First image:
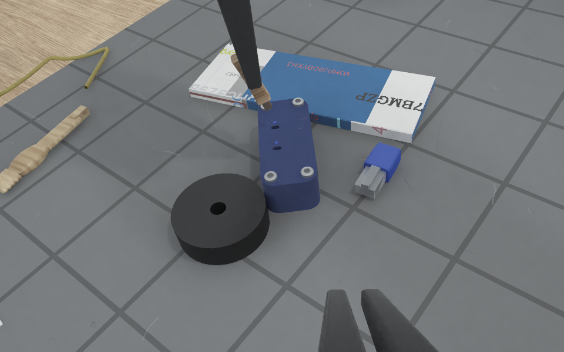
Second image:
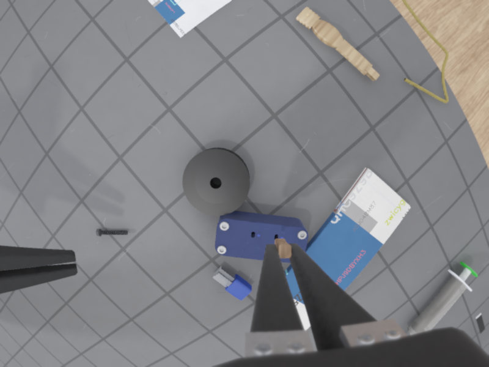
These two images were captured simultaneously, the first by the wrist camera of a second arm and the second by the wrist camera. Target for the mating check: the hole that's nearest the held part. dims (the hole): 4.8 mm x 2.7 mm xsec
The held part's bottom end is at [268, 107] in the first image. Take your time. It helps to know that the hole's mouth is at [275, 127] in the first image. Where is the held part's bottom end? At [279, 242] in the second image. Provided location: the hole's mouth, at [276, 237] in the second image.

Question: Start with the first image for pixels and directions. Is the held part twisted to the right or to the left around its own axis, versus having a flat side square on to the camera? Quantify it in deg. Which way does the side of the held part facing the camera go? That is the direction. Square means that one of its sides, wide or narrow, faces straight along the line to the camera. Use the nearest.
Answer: Hard to tell from this view: probably between 32° left and 11° right. I'd look again from closer, or from another side.

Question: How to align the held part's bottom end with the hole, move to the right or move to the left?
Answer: Right

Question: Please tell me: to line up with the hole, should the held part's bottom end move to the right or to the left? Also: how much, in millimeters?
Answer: 1.7 mm right

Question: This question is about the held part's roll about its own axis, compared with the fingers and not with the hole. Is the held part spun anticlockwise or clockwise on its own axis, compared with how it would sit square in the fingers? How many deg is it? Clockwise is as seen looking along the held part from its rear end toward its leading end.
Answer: Can't tell exactly from this view: somewhere between 7° clockwise and 31° anticlockwise. I'd look again from closer, or from another side.

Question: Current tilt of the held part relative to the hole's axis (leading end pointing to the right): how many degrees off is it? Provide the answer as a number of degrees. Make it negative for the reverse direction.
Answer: 16

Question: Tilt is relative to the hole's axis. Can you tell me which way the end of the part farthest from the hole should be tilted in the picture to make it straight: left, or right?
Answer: Right

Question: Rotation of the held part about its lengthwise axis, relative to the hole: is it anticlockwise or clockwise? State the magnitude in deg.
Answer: Hard to tell from this view: somewhere between 17° clockwise and 21° anticlockwise. I'd look again from closer, or from another side.
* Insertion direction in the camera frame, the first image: [0.12, 0.67, 0.73]
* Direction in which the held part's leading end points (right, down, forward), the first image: [0.38, 0.57, 0.73]
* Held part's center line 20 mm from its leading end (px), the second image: [281, 246]
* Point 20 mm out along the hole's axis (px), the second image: [279, 248]
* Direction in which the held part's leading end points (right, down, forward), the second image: [0.04, 0.09, 1.00]
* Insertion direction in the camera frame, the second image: [0.01, -0.19, 0.98]
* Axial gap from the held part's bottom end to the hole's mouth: 14.6 mm
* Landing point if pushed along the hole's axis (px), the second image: [276, 235]
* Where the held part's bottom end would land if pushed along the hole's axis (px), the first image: [272, 127]

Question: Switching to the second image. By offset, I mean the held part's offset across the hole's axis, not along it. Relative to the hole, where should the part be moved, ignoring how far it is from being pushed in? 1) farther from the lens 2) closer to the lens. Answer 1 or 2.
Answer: 1

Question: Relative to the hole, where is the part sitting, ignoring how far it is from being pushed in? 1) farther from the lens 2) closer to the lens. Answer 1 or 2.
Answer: 2
